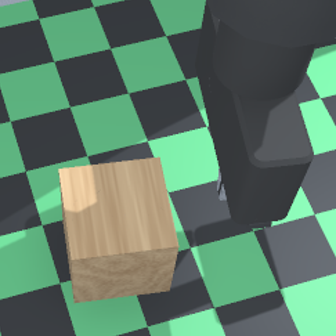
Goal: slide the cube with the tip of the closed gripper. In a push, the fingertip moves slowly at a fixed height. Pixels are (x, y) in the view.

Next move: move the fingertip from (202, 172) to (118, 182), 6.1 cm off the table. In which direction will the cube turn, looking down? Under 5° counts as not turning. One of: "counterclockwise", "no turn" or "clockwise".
counterclockwise
